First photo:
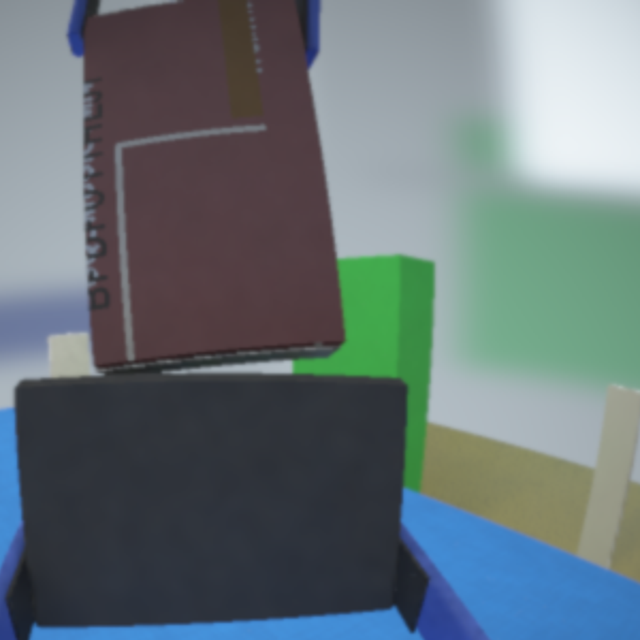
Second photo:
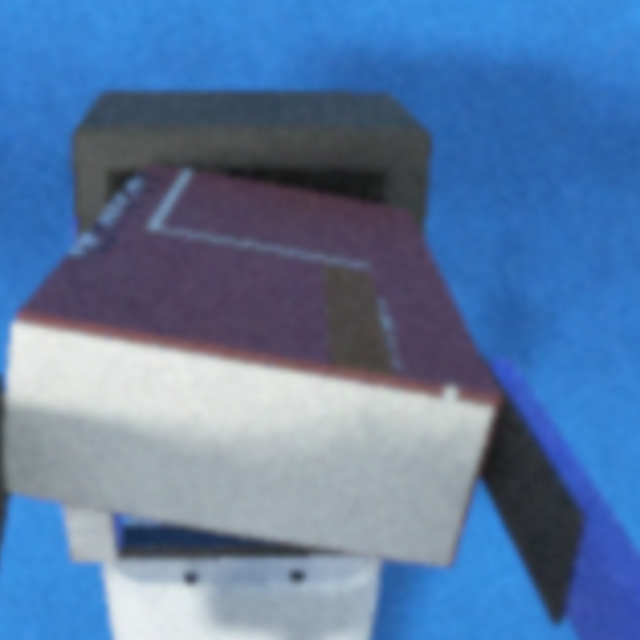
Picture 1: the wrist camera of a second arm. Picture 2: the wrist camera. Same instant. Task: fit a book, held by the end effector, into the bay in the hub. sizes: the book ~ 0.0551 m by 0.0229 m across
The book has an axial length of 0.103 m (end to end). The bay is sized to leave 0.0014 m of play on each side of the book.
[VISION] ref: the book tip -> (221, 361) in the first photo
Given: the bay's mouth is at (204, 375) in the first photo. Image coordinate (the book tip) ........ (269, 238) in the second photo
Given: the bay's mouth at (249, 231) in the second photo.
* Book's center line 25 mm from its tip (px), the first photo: (212, 260)
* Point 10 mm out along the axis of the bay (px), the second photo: (251, 245)
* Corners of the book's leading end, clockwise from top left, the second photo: (150, 167), (405, 213), (384, 308), (136, 263)
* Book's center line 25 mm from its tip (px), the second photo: (265, 269)
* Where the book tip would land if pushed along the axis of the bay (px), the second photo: (268, 233)
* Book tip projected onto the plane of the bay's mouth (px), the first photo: (221, 375)
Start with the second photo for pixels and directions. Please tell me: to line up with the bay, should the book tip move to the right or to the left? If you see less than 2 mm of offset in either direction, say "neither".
Left
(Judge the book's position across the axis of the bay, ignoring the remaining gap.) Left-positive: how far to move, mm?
4.0 mm
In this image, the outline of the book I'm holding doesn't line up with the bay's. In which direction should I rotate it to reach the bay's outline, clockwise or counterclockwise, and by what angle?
Counterclockwise, 9.3°.
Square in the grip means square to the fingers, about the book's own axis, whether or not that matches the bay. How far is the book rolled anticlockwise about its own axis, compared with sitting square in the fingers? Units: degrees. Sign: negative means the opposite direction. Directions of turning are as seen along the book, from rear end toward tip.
-9.8
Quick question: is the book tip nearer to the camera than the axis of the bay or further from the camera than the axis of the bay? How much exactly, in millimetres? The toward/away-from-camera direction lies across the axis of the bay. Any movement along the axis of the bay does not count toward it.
1.1 mm further
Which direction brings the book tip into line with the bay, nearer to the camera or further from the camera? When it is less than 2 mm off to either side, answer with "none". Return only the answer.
none
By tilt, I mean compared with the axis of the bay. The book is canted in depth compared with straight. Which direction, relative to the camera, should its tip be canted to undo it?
Toward the camera
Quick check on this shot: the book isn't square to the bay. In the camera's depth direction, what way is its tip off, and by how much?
Away from the camera, 4.6°
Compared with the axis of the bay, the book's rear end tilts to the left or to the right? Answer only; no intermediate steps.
Left
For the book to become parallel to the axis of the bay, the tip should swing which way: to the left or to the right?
Left
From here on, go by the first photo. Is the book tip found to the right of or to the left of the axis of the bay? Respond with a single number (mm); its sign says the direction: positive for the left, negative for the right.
-4.1
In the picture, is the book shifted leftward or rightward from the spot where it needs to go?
It's shifted rightward.
